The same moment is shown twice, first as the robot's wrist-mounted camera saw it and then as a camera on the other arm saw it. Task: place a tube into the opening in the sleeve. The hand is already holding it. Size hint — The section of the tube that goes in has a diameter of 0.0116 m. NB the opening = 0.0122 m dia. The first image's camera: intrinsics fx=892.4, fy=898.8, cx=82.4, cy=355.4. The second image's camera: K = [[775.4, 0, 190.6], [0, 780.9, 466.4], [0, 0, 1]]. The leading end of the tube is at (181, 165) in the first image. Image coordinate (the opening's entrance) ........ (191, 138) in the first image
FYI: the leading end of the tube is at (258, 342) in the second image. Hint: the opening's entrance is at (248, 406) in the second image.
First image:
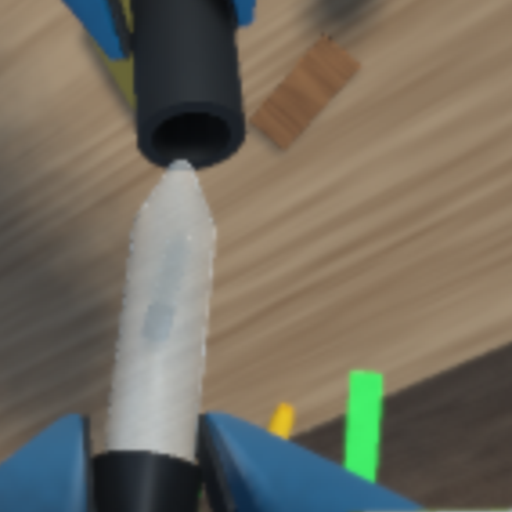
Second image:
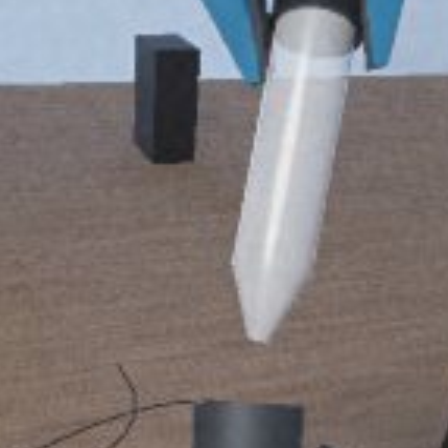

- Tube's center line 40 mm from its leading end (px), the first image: (151, 428)
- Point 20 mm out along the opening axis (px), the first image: (199, 250)
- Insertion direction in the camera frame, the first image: [-0.01, -0.91, 0.42]
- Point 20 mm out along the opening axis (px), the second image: (252, 274)
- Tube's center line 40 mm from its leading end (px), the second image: (309, 67)
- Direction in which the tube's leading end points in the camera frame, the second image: [-0.18, 0.98, 0.01]
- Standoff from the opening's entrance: 8.9 mm
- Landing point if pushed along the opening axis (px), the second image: (256, 404)
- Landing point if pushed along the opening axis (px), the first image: (178, 115)
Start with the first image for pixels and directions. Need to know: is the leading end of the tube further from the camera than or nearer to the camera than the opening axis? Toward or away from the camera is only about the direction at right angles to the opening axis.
Nearer
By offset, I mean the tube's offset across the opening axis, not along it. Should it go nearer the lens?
No
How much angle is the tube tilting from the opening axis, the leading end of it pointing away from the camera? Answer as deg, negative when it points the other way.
-1.0
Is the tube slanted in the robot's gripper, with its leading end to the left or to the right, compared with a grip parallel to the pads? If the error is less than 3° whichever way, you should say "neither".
Right
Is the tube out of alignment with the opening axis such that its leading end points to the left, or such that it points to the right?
Right
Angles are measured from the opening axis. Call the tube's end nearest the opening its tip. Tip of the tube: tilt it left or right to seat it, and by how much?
Left by 8.8°
